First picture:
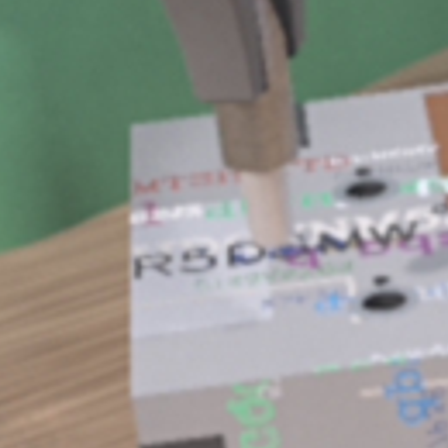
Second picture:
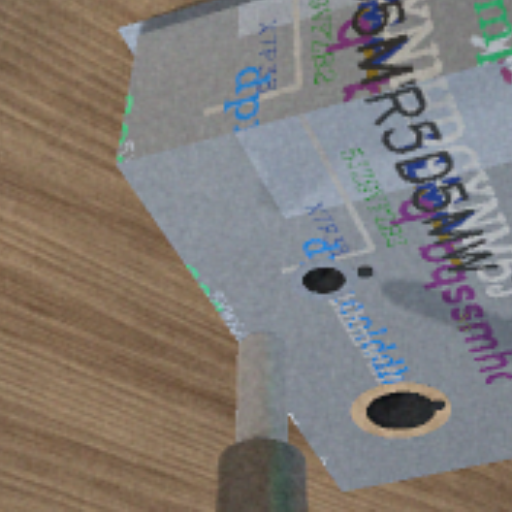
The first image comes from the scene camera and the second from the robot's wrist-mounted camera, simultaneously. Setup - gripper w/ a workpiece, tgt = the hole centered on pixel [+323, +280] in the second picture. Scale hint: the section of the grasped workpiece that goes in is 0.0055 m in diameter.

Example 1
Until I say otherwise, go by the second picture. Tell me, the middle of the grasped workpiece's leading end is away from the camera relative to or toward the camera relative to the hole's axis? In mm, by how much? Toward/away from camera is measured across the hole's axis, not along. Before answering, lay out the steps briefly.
The second picture: tip at (262, 339), hole at (323, 280)
The first picture: tip at (273, 241), hole at (384, 301)
Let g be the gap along the axis, d the offset away from the second picture's camera, and s the offset to the right in the second picture
s ≈ -7.7 mm
In the second picture it looks 5.2 mm out along the axis: 0.87 g + 0.49 d + 0.02 s = 5.2
In the first picture it looks -11.9 mm across the axis (right is positive): 0.95 d + 0.32 s = -11.9
Solving: g = 11.7 mm, d = -9.9 mm
Answer: toward, 9.9 mm
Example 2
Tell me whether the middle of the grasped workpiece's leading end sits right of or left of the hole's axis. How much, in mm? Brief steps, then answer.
Tip at (262, 339), hole at (323, 280)
Gap along the axis ≈ 11.8 mm
Pushed straight in, it lands at (262, 232)
Its miss has a component of 59.9 px left
Scale that way ≈ 7.75 px/mm
Offset = 59.9 / 7.75 = 7.7 mm
Answer: left, 7.7 mm
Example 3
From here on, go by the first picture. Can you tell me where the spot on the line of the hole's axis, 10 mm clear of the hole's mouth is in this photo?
(374, 227)
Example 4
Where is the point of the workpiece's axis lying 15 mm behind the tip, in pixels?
(256, 125)
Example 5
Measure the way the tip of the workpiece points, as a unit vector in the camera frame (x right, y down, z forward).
[0.07, 0.88, 0.47]
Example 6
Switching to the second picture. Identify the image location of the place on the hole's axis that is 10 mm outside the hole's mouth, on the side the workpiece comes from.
(329, 369)
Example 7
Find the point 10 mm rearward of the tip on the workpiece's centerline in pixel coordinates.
(261, 450)
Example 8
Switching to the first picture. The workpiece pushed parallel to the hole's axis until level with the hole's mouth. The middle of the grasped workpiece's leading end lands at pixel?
(286, 329)
